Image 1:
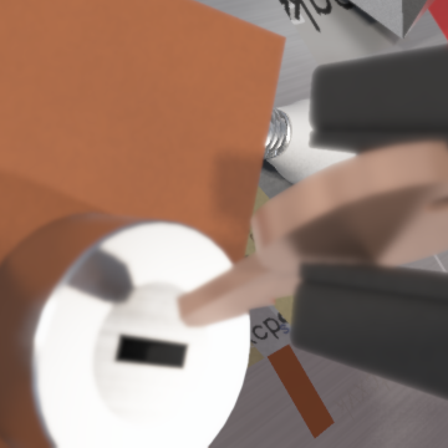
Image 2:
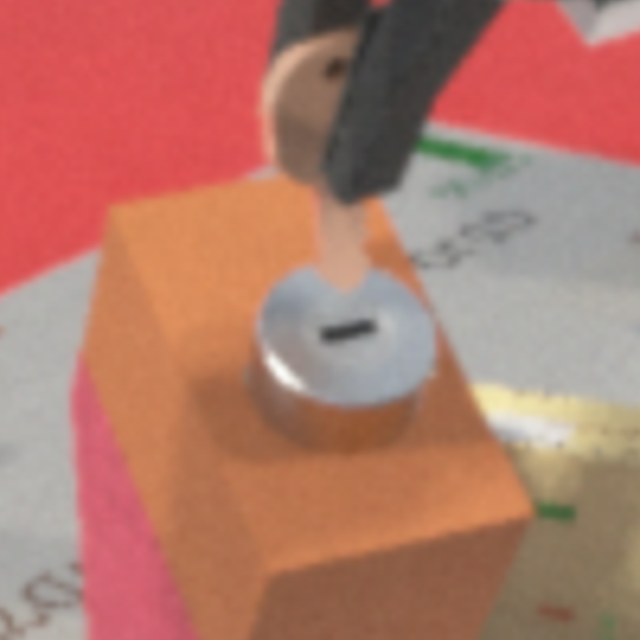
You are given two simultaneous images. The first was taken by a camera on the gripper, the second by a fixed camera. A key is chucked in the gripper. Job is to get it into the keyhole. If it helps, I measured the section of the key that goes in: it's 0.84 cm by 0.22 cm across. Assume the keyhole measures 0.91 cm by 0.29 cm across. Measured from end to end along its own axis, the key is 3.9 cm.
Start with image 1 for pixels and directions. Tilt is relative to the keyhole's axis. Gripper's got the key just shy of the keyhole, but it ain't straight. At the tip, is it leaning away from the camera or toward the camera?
Away
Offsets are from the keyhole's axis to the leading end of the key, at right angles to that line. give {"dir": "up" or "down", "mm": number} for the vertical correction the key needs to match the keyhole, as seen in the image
{"dir": "down", "mm": 4}
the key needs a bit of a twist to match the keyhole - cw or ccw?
cw
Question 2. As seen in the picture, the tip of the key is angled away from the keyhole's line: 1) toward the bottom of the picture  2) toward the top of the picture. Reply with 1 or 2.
1
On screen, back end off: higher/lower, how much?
Higher, 23°
